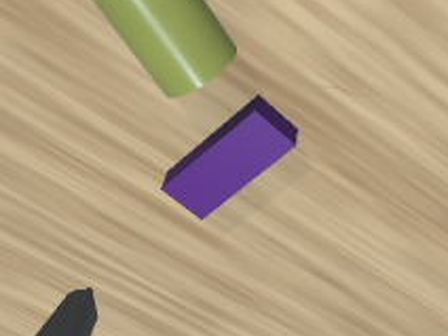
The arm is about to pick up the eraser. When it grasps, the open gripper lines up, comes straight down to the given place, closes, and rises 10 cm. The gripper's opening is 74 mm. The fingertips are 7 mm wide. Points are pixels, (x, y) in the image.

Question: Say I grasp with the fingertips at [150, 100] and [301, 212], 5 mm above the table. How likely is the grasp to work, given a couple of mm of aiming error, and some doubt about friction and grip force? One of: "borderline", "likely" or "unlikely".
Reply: likely
